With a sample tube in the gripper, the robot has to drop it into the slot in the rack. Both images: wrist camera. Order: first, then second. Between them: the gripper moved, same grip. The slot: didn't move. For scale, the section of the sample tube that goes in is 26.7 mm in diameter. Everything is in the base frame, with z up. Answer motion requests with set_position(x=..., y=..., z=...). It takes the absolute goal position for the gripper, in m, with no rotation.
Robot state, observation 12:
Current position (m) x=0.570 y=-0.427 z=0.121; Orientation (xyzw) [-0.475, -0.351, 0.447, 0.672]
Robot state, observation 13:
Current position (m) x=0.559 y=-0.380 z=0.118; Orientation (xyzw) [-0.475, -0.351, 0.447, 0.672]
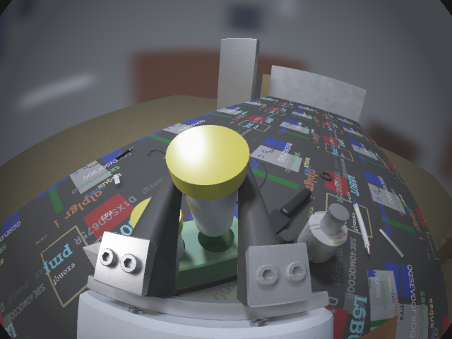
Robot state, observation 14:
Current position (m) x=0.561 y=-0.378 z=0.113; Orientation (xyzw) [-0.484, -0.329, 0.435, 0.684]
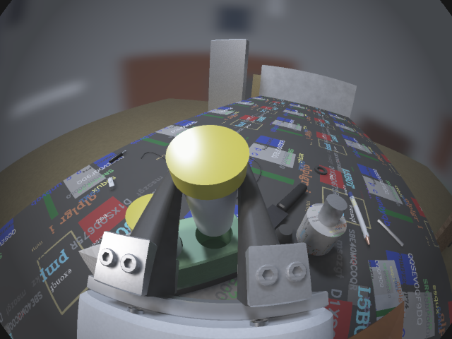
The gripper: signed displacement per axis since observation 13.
x=0.002 y=0.002 z=-0.005
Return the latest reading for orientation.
[-0.484, -0.329, 0.435, 0.684]
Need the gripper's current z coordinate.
0.113 m
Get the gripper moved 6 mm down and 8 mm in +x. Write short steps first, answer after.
Now at x=0.561 y=-0.378 z=0.113
Move by x=0.008 y=0.000 z=-0.006
x: 0.561 + 0.008 = 0.569
y: -0.378 + 0.000 = -0.378
z: 0.113 - 0.006 = 0.107
So: set_position(x=0.569, y=-0.378, z=0.107)
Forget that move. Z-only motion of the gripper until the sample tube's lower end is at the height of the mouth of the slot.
set_position(x=0.561, y=-0.378, z=0.097)
